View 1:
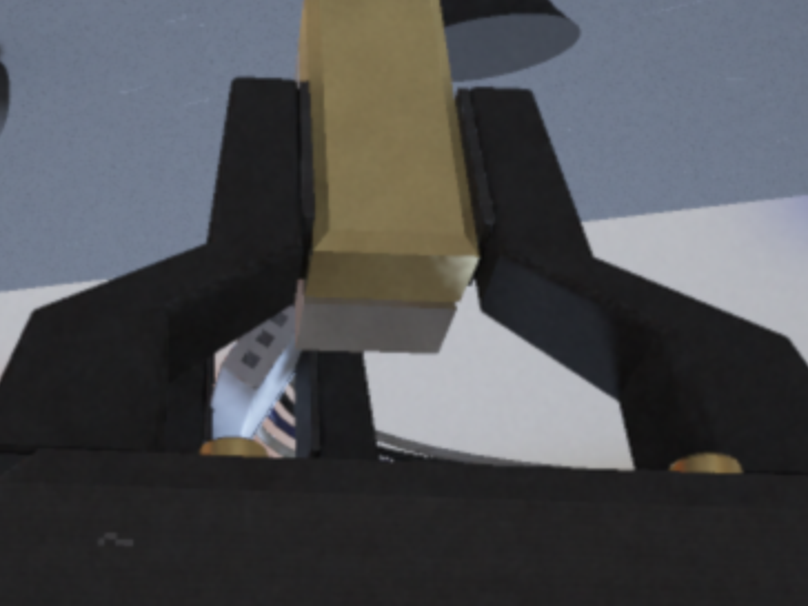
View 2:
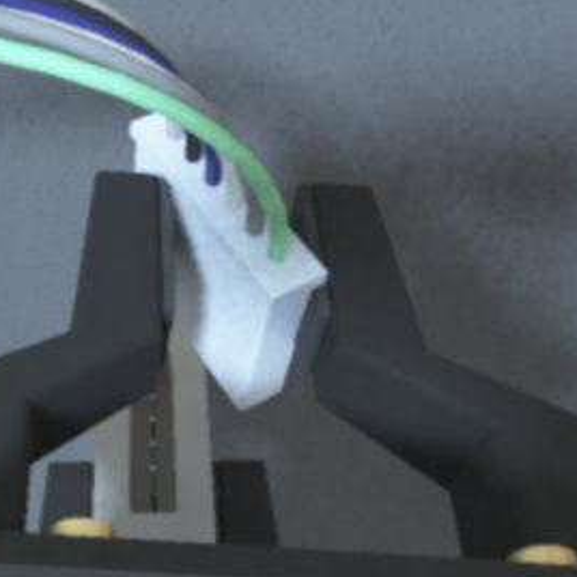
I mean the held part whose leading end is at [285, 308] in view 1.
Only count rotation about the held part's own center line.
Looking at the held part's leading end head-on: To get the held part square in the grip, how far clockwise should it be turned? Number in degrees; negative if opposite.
-31.0
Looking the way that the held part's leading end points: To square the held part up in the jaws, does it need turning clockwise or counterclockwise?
Clockwise
